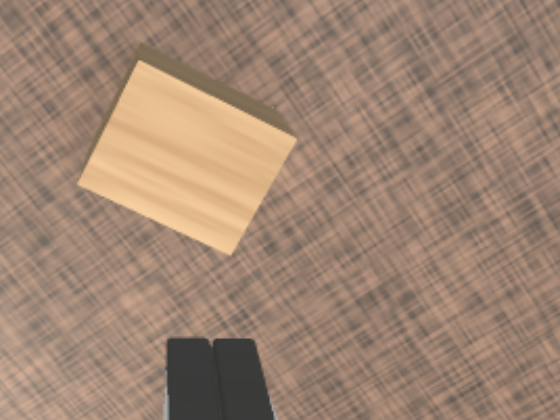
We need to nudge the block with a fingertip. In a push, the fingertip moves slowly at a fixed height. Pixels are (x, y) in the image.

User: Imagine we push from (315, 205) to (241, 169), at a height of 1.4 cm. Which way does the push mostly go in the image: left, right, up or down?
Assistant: left

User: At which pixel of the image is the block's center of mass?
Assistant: (183, 144)

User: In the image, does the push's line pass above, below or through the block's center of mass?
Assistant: Through it

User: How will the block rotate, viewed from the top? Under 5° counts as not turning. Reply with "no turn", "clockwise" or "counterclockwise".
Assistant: no turn
